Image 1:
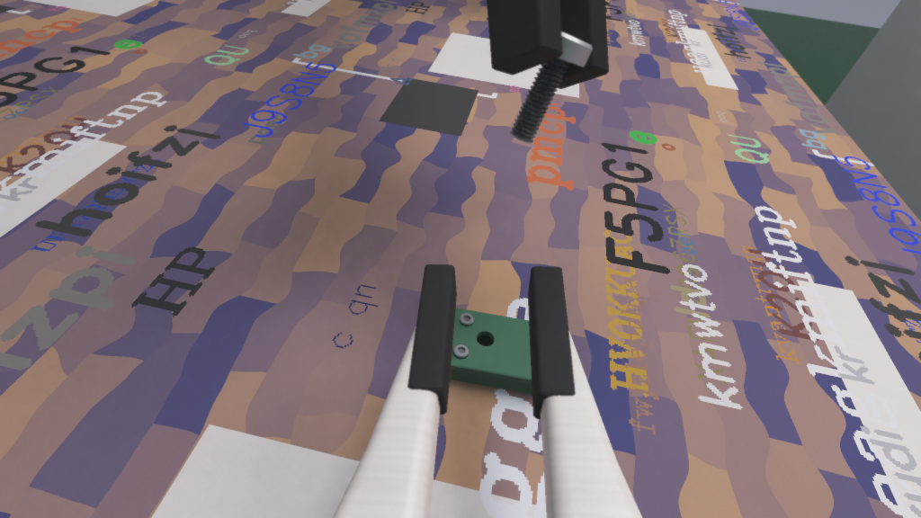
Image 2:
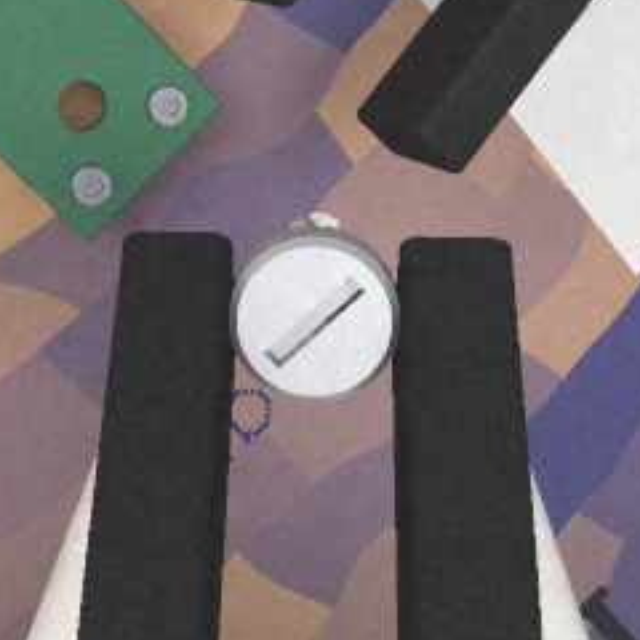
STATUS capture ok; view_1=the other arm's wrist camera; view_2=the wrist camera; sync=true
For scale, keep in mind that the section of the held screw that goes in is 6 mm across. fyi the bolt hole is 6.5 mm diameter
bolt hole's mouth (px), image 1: x=485, y=338
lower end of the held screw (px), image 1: x=520, y=138
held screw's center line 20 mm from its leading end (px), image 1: x=562, y=48
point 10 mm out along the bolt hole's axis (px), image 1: x=489, y=321
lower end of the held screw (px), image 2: x=315, y=248
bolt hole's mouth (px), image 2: x=82, y=106
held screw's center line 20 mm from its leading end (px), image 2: x=314, y=312
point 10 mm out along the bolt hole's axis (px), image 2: x=100, y=115
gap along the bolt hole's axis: 79.3 mm
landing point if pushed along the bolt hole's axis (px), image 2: x=94, y=122
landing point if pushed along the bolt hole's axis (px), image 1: x=478, y=336
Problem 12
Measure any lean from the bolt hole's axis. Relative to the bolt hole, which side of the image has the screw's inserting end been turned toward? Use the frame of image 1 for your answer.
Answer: Left
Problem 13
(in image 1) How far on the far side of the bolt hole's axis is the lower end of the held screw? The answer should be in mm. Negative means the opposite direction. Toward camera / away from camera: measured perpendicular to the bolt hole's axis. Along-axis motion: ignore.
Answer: 0.3
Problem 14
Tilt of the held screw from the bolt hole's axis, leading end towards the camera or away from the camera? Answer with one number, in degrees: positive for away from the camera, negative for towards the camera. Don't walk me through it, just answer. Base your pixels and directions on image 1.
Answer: -16.5
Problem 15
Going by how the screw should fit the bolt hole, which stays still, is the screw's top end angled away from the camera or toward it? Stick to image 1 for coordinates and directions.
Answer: The top end is angled 16.5 degrees away from the camera.
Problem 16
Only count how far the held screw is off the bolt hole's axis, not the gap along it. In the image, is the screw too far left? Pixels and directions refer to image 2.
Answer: No
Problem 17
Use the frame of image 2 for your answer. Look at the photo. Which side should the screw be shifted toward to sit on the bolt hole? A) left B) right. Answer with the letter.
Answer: A
